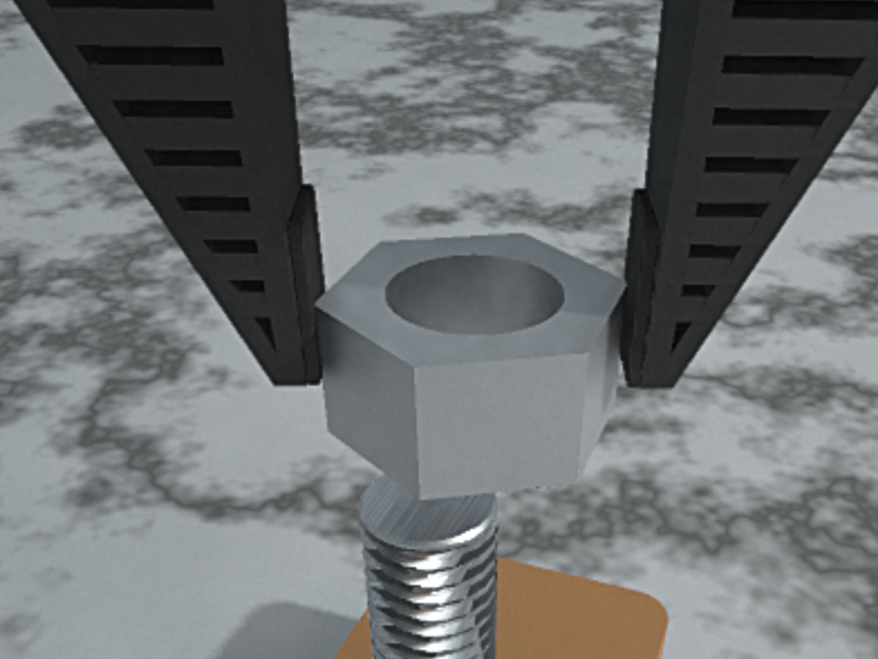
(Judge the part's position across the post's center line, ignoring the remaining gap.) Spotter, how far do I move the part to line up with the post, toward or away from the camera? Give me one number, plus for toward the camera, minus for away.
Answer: -2.0 mm
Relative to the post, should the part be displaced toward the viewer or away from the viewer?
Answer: Away from the viewer
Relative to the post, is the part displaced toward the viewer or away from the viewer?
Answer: Toward the viewer
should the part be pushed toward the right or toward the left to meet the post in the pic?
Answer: toward the left
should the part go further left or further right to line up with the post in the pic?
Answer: further left
